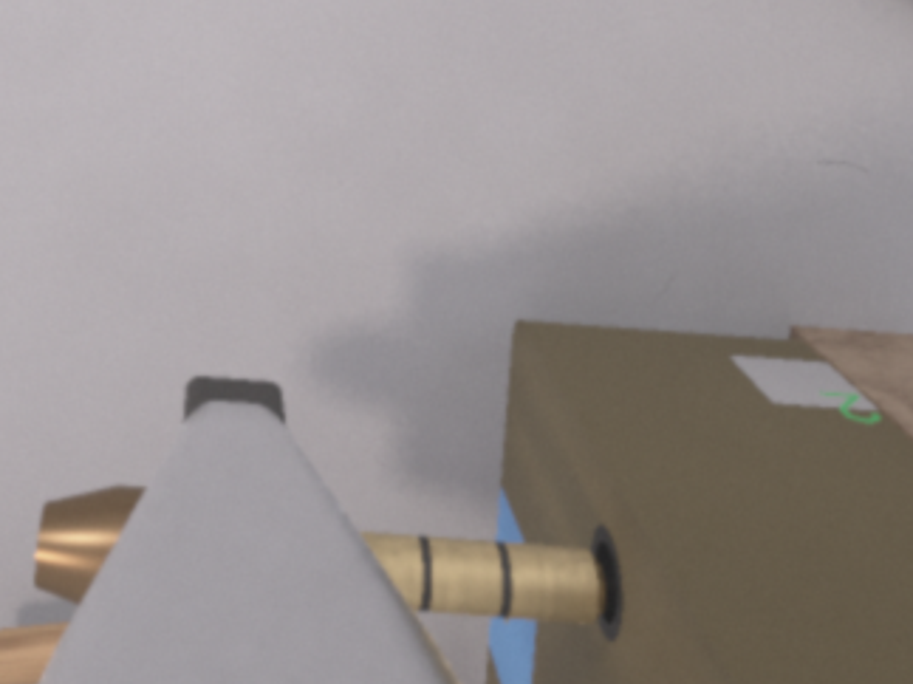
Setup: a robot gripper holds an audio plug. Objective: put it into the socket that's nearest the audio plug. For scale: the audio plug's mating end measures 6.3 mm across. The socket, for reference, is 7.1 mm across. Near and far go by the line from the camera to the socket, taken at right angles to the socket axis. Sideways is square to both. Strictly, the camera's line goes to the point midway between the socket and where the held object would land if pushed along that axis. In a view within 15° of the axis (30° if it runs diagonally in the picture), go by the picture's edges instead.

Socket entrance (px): (606, 582)
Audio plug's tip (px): (597, 586)
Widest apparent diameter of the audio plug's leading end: 54 px
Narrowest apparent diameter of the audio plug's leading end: 14 px
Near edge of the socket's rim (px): (617, 582)
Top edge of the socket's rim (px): (602, 541)
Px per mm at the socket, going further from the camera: 3.1
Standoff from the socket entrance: 2 mm
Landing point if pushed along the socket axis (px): (619, 588)
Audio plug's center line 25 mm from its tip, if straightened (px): (338, 566)

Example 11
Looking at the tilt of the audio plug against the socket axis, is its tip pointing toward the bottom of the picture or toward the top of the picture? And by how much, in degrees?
0°

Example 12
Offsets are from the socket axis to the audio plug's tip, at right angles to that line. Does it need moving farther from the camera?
Yes.

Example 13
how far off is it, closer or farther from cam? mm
closer, 4 mm

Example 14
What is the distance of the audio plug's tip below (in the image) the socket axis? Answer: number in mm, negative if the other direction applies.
0
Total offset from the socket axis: 4 mm
